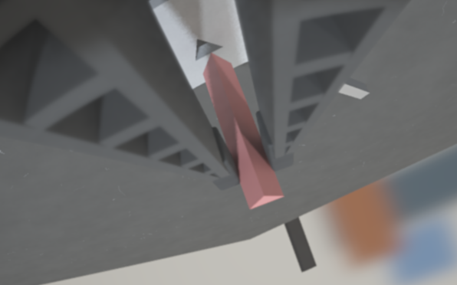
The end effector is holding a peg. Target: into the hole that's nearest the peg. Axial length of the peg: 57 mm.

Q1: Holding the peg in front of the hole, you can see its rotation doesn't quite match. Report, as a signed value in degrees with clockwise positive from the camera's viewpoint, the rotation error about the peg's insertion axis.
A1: +12 degrees

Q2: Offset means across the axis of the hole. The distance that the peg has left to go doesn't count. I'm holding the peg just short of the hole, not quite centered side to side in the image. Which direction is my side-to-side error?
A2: Rightward.

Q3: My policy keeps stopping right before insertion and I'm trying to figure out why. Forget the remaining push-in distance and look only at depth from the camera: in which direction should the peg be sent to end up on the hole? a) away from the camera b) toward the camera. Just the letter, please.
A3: b
